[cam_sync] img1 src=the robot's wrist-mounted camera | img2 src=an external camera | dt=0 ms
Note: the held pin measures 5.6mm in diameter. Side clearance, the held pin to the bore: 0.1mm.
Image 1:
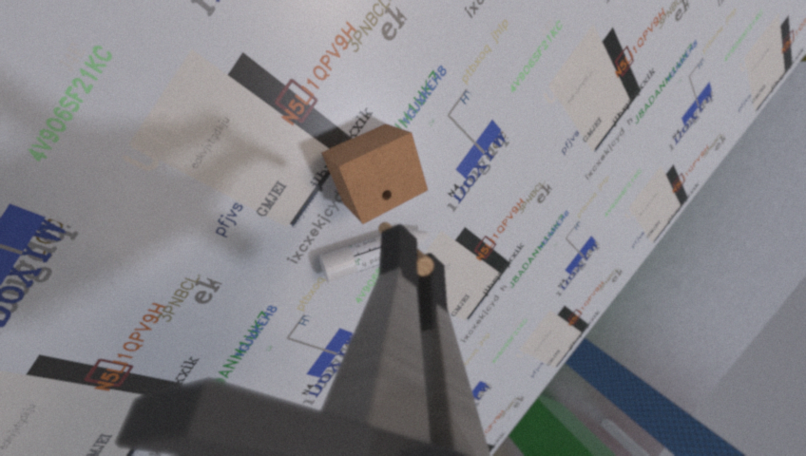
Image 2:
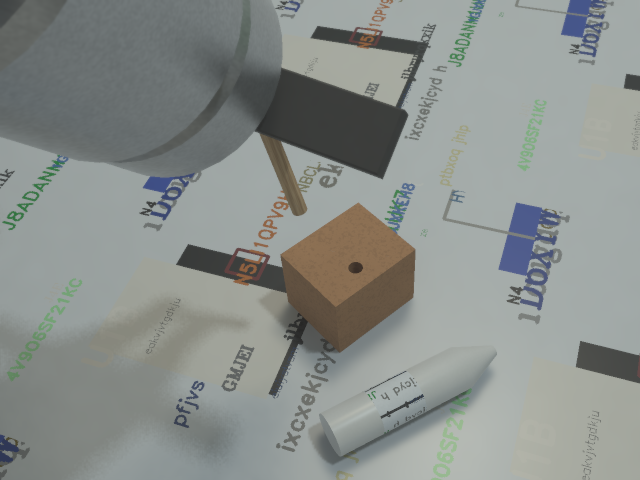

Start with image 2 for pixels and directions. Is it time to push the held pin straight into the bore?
No. Swing the held pin's tail end 11.9 degrees right and 7.3 degrees toward the camera, pivoting on its leading end. Shift the held pin 19.0 mm right and 4.3 mm away from the camera. Then slide it straight in.
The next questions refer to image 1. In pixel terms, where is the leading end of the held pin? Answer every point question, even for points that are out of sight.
x=384, y=228
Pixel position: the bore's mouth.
x=386, y=195
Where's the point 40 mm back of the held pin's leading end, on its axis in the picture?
x=415, y=257
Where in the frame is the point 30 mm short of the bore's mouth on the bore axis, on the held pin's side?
x=412, y=214
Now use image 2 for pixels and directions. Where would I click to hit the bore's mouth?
x=355, y=267
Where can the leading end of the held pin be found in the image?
x=299, y=210
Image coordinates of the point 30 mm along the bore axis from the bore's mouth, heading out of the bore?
x=353, y=218
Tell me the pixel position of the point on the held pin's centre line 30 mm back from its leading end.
x=273, y=144
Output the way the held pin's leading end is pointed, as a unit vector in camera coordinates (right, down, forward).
[0.28, 0.70, 0.66]
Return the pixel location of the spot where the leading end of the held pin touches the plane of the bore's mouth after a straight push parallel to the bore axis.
x=308, y=280
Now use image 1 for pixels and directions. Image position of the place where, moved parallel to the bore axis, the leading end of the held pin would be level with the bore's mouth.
x=352, y=197
